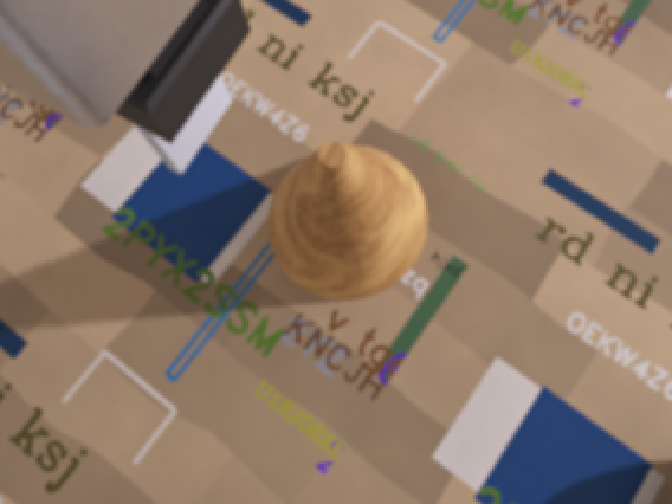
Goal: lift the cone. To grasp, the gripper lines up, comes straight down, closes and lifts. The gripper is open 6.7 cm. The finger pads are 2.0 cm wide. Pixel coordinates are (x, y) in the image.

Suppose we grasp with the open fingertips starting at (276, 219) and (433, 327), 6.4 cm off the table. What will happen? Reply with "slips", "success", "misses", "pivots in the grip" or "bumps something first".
misses
